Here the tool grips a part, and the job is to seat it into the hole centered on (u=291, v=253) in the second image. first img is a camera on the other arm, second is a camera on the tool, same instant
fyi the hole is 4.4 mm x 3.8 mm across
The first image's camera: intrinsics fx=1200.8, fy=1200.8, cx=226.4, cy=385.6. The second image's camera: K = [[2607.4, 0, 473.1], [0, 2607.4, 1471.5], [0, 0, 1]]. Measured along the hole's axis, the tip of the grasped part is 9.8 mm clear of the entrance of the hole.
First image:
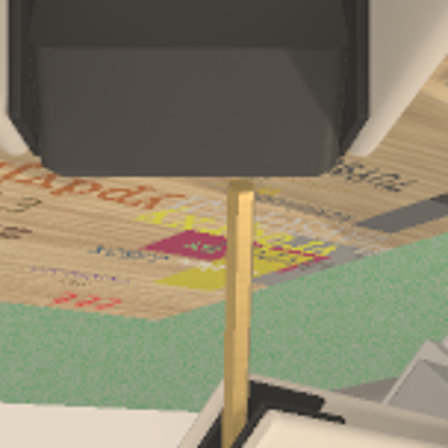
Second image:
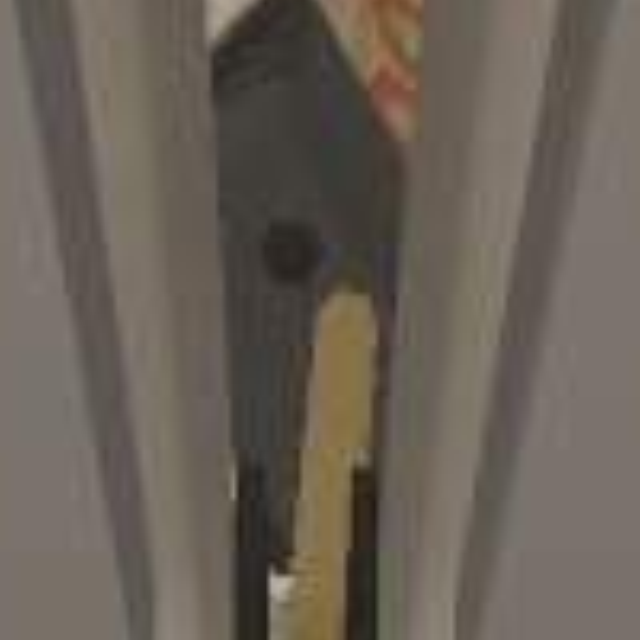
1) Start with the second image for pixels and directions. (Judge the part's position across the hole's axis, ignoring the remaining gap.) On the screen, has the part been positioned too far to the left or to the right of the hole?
It has been positioned too far to the right.
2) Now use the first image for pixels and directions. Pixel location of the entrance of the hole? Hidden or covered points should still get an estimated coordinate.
x=252, y=130
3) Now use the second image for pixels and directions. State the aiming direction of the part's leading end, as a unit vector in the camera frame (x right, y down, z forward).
[0.02, -0.80, 0.60]
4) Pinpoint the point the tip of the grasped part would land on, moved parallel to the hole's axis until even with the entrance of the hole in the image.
x=347, y=236
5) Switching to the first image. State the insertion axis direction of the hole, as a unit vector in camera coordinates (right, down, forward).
[0.02, -0.72, -0.69]
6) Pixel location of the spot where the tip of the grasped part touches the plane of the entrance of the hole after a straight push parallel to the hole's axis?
x=244, y=113
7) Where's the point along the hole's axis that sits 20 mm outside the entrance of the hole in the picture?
x=246, y=269
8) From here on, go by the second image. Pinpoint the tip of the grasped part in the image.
x=348, y=316
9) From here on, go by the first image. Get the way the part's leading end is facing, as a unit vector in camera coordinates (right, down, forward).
[0.02, -0.76, -0.65]
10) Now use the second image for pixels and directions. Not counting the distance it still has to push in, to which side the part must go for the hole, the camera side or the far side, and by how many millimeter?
To the far side, 1.2 mm.
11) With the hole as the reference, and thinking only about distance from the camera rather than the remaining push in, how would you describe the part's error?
Closer to the camera than the target
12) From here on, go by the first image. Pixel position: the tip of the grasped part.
x=241, y=184
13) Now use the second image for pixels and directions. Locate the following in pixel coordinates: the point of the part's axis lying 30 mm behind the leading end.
x=321, y=620
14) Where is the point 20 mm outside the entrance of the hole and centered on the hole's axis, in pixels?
x=287, y=425
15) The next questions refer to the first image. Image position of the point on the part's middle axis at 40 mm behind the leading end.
x=235, y=428
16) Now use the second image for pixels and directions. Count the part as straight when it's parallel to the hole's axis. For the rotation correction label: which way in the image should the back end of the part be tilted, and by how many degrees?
Right, 3°
